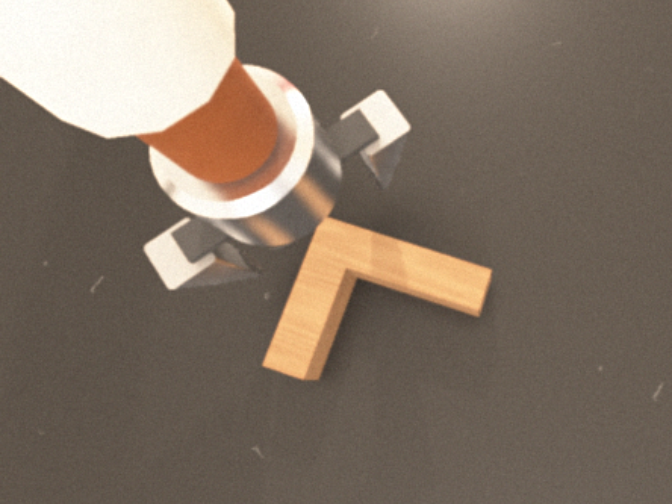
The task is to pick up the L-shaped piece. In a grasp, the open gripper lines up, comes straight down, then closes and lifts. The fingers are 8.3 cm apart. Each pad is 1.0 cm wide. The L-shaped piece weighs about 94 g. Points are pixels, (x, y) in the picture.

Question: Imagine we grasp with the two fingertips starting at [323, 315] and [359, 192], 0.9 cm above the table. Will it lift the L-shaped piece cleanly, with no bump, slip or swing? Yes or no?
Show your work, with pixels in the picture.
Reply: Way in: a finger hits the L-shaped piece at [304, 312].
Answer: No
